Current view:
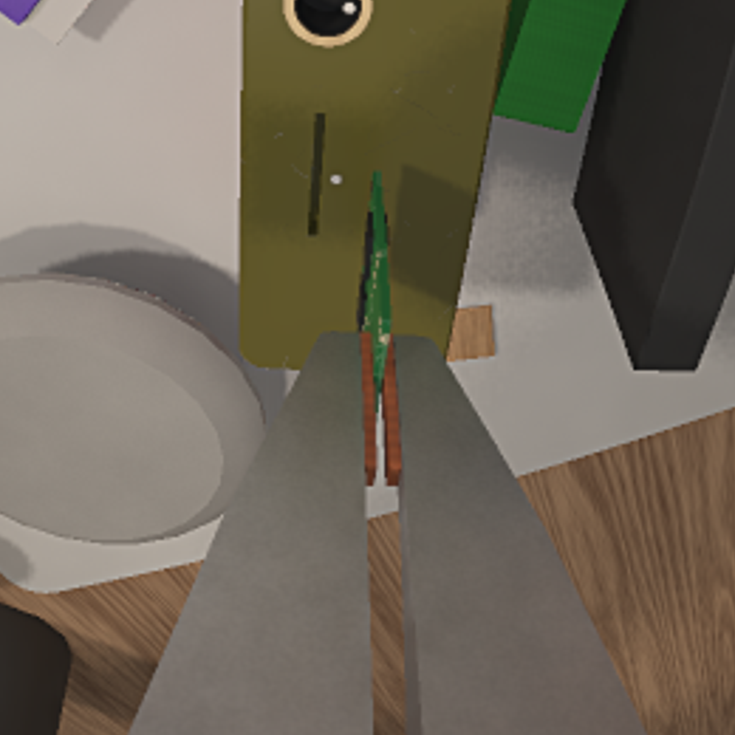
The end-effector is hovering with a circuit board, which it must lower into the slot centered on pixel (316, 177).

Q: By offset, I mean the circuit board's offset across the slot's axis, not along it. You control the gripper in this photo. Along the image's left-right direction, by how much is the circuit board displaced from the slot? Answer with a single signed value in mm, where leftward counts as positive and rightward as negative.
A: -10.6 mm
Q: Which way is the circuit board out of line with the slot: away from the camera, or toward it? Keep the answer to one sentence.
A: It is out of line away from the camera.
